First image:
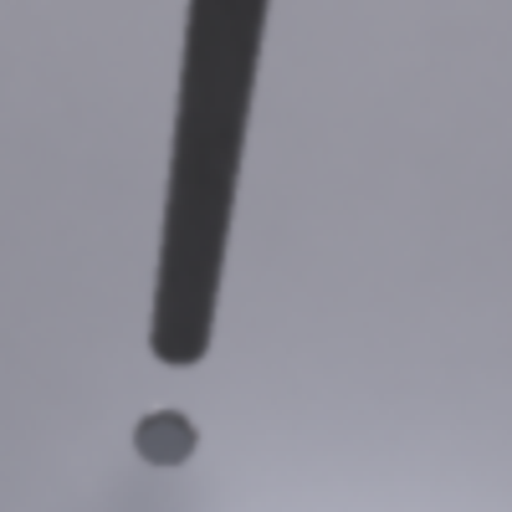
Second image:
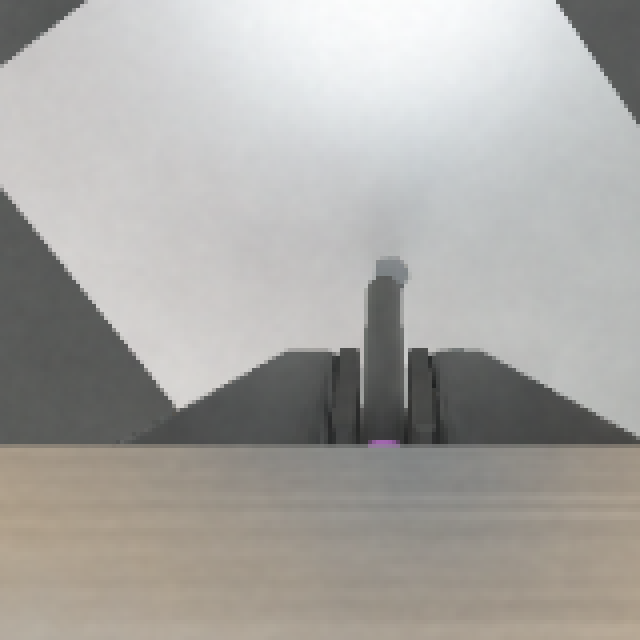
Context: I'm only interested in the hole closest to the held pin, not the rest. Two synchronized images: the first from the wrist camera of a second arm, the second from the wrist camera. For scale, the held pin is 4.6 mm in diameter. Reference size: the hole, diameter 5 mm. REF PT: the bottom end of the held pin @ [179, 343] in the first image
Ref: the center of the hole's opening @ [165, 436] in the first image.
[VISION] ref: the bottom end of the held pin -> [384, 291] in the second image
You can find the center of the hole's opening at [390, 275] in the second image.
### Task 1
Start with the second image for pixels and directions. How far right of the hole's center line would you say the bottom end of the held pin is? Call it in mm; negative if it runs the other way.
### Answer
-1.0
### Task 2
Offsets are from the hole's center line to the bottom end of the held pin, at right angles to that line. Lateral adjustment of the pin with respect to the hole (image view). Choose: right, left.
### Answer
Right
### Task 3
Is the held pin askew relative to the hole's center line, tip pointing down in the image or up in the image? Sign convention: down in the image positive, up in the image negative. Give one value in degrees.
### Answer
0
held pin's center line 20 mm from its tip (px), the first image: [204, 169]
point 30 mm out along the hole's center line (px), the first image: [199, 200]
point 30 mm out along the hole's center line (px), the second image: [391, 332]
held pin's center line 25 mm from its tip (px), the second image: [384, 342]
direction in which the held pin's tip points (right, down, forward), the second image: [0.00, -0.26, 0.97]
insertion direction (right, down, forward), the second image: [0.00, -0.26, 0.97]
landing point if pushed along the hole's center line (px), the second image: [384, 271]
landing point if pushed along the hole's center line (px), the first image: [167, 423]
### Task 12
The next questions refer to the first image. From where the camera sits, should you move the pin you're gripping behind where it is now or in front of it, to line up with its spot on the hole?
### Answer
In front
